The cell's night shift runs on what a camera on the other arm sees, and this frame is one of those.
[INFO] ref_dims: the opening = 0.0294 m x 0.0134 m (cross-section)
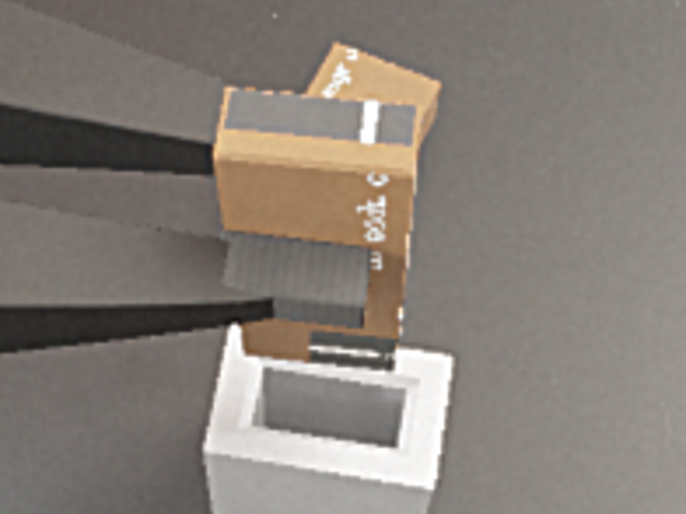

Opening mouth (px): x=330, y=403
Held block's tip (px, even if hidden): x=323, y=337
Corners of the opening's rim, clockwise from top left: x=262, y=361, x=409, y=384, x=399, y=445, x=249, y=421
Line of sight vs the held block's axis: 28°
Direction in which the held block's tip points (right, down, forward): [0.02, 0.36, 0.93]
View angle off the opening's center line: 26°
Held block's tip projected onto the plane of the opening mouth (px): x=320, y=375
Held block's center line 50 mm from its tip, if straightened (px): x=332, y=173

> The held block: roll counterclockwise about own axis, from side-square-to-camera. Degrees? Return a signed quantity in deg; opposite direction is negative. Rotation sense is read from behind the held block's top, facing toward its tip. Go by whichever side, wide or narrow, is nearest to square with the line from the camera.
-8

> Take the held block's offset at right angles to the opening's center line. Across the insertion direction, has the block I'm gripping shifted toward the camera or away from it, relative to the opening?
It has shifted away from the camera.

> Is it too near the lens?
No

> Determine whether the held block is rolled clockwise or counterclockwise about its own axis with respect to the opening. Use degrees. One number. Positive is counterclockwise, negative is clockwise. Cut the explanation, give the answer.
2

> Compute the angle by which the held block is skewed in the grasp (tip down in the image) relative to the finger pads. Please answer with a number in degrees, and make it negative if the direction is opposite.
-1

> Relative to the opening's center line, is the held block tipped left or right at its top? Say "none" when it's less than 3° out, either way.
none

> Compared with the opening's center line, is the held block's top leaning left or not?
Yes

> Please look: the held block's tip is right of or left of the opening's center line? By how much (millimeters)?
Left, 2.2 mm

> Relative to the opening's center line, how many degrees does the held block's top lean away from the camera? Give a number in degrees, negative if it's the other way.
-1
